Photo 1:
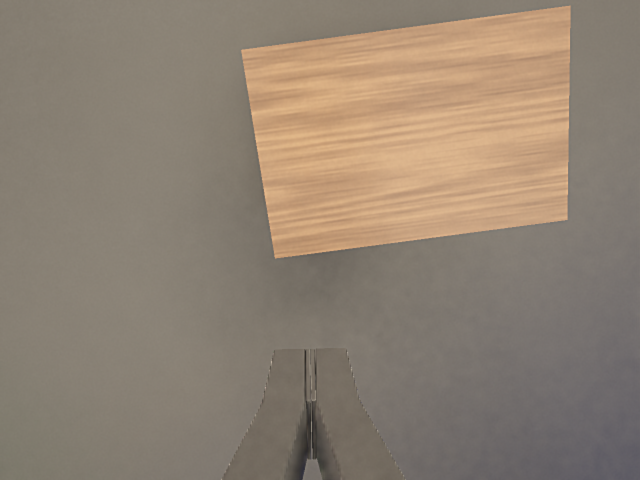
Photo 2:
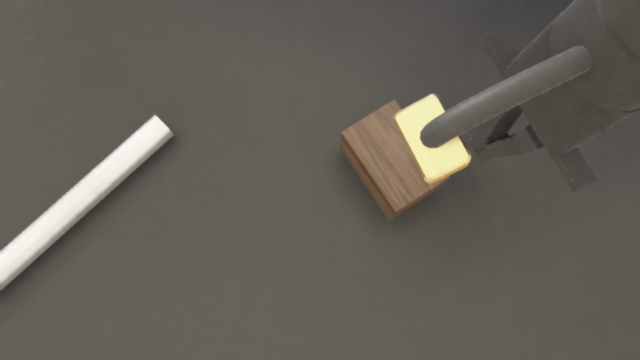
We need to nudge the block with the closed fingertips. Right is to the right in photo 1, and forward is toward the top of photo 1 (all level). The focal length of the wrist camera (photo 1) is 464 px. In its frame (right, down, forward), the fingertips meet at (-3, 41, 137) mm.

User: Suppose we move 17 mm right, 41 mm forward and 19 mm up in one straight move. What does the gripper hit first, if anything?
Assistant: Nothing

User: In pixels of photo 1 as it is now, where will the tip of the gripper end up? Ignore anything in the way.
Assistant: (382, 266)

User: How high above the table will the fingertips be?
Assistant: 59 mm
